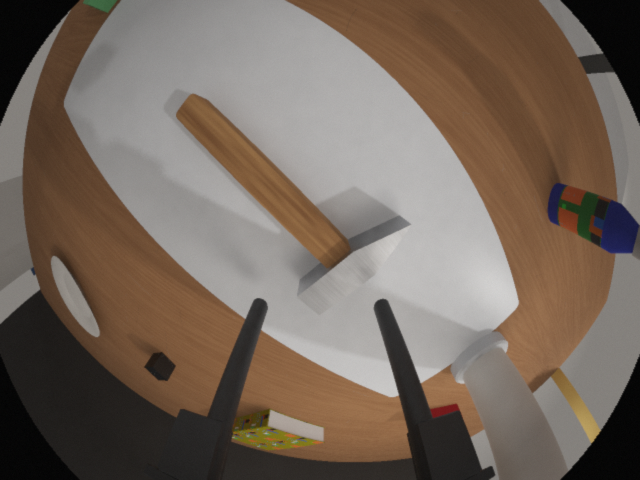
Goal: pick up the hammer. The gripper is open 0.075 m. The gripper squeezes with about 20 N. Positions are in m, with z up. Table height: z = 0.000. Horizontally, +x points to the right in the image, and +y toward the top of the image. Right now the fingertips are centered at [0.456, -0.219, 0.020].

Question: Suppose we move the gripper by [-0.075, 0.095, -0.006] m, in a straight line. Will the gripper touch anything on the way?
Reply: Yes

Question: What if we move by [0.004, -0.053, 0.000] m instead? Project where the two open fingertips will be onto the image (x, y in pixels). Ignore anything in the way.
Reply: [281, 351] and [368, 350]

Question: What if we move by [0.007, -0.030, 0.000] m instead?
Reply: [282, 333] and [376, 333]

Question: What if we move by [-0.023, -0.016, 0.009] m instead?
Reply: [240, 325] and [341, 330]
